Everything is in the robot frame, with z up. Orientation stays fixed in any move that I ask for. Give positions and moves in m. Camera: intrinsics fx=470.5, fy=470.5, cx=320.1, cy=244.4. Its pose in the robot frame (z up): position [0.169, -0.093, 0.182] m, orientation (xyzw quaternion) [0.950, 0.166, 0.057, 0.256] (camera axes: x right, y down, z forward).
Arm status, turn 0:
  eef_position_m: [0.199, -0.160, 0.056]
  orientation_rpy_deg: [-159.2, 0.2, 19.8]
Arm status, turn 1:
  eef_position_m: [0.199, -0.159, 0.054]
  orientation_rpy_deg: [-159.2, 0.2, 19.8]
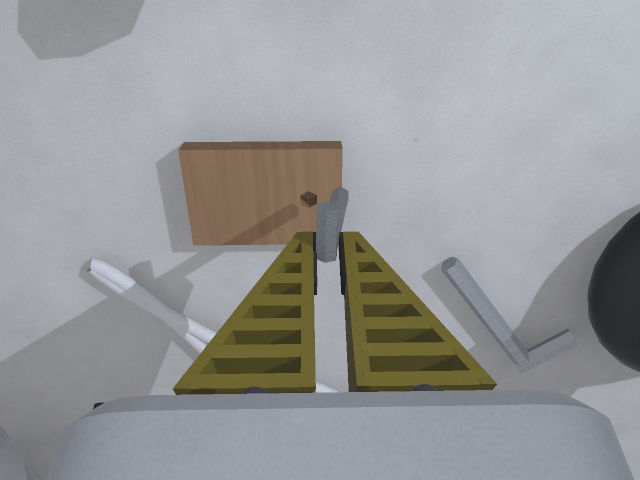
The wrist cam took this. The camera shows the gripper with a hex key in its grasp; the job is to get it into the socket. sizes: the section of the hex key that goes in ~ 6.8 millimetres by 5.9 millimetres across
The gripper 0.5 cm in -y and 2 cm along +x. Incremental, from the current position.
[0.020, -0.005, 0.000]
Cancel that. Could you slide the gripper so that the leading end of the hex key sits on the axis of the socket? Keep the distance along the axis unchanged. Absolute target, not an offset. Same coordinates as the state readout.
[0.191, -0.171, 0.054]
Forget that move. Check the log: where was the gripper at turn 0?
[0.199, -0.160, 0.056]
